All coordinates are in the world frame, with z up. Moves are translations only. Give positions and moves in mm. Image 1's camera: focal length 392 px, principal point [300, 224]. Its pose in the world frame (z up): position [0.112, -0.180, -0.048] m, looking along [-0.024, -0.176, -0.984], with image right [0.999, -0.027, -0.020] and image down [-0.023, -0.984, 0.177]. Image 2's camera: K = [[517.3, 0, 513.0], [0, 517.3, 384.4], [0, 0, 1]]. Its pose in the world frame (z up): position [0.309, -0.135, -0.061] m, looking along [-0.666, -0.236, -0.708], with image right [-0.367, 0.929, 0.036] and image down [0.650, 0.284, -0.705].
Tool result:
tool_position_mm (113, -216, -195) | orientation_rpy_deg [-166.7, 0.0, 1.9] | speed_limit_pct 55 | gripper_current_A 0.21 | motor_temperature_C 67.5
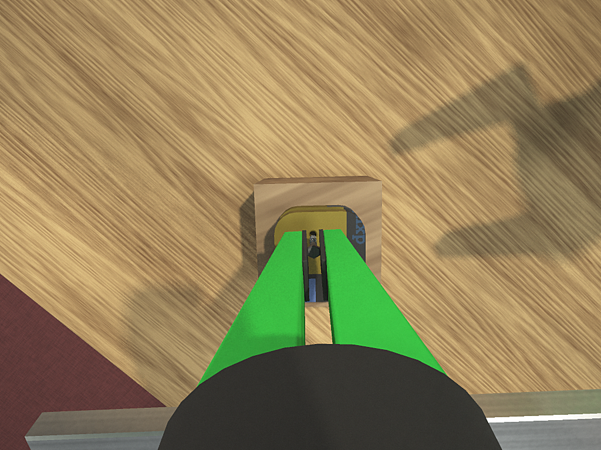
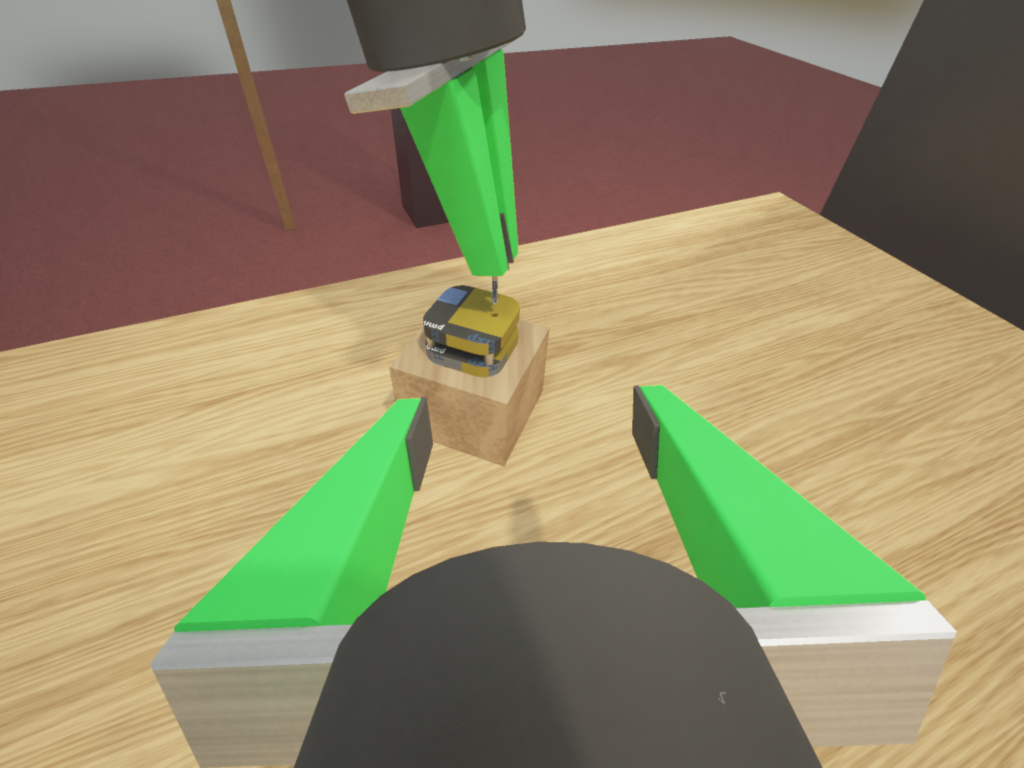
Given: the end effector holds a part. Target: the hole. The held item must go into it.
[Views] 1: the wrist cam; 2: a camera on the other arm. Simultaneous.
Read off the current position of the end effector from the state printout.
(113, -216, -195)

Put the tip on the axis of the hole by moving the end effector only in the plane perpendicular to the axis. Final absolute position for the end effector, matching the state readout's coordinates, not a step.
(113, -216, -195)
